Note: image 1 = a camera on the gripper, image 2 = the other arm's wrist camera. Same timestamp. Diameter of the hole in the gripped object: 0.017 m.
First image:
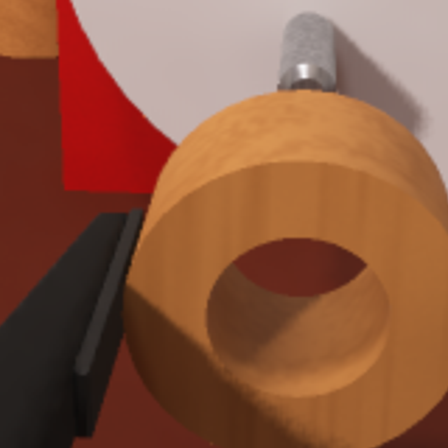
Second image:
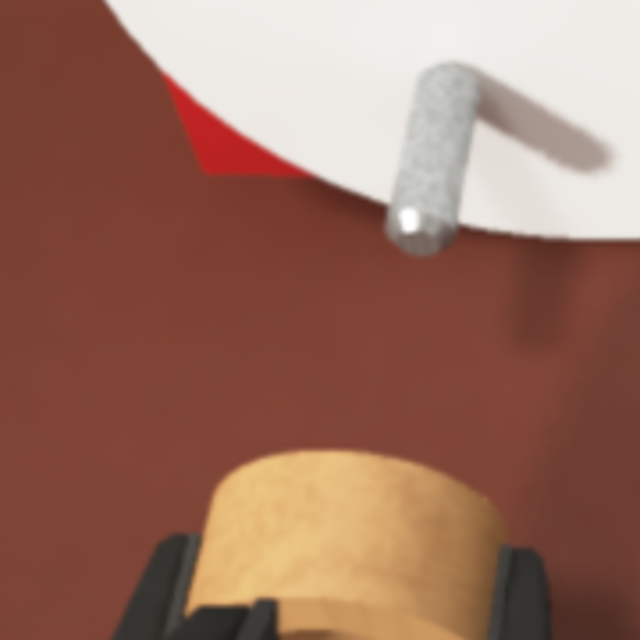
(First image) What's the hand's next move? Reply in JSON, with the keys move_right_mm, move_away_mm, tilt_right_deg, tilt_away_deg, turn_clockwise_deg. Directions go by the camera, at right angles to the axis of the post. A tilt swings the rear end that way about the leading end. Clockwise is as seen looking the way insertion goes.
{"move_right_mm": 0.1, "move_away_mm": 0.9, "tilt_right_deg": 0, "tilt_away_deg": 0, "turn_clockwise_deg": 0}
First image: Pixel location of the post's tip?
(306, 95)
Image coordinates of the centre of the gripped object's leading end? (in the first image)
(301, 228)
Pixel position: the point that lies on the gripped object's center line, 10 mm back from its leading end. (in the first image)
(299, 280)
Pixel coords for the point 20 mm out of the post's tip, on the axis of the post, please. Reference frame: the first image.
(304, 158)
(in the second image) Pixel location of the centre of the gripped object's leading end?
(362, 522)
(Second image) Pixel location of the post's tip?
(418, 243)
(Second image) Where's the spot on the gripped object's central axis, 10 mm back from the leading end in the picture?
(347, 607)
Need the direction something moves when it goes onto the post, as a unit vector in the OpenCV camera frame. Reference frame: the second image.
[0.05, -0.80, 0.59]
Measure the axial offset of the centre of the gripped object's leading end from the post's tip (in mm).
38.5
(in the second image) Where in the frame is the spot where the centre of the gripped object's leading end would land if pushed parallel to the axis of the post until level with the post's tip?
(416, 238)
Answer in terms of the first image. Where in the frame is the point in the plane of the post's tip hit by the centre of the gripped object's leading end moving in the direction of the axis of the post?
(306, 89)
